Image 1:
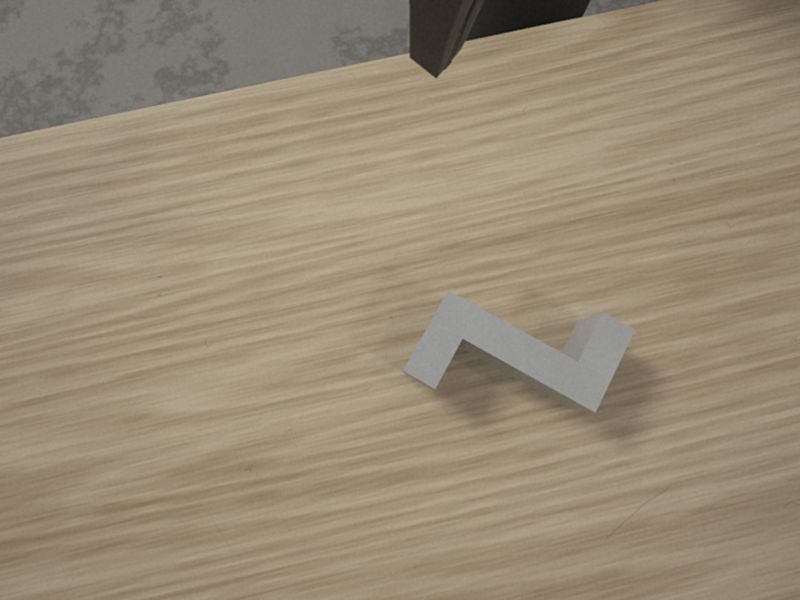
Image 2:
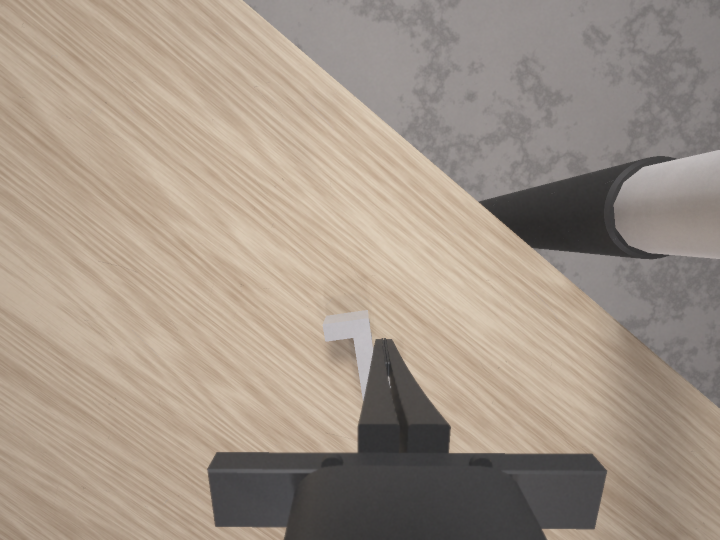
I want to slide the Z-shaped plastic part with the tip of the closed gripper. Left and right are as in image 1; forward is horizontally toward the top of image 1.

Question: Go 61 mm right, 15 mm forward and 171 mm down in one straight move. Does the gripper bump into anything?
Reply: Yes
